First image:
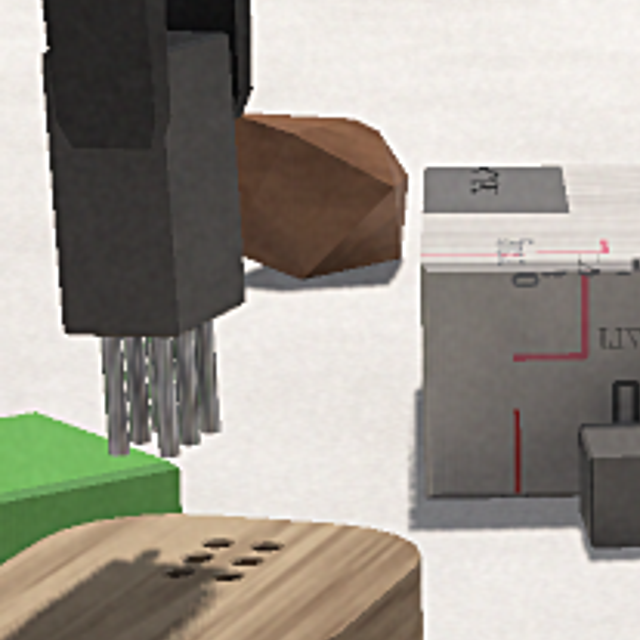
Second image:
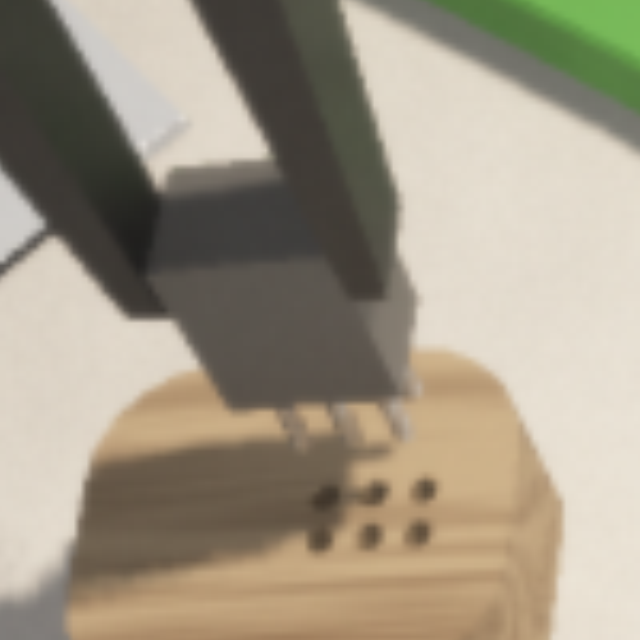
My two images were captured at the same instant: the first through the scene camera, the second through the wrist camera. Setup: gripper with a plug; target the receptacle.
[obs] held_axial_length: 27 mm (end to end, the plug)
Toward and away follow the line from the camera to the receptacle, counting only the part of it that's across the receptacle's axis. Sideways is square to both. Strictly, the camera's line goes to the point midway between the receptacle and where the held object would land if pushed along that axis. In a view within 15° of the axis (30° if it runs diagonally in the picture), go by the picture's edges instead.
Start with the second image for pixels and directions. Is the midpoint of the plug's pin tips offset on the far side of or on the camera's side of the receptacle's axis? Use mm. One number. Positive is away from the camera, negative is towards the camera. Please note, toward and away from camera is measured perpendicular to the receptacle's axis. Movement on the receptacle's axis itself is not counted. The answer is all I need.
+3

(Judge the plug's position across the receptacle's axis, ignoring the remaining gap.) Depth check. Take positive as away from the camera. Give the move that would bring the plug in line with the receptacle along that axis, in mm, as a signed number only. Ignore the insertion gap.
-3
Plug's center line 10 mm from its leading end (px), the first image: (155, 296)

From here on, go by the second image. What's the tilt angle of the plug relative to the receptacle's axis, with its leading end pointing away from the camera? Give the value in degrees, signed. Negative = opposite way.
-1

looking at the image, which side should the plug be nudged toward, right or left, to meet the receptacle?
left

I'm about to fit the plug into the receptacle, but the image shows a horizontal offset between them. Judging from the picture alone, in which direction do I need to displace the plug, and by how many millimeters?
Left, 3 mm.
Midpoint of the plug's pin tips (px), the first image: (165, 443)
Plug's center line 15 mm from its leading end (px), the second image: (298, 306)
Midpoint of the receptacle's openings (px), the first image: (222, 559)
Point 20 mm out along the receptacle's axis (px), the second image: (284, 387)
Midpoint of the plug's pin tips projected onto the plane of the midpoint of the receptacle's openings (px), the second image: (387, 463)
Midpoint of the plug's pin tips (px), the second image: (357, 416)
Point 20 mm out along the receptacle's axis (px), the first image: (210, 268)
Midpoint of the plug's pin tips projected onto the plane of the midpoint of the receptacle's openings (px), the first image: (170, 551)

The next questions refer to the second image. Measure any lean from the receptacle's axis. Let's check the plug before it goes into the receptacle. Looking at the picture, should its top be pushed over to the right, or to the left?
Left

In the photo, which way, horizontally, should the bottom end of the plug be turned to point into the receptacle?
Right
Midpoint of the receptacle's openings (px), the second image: (369, 514)
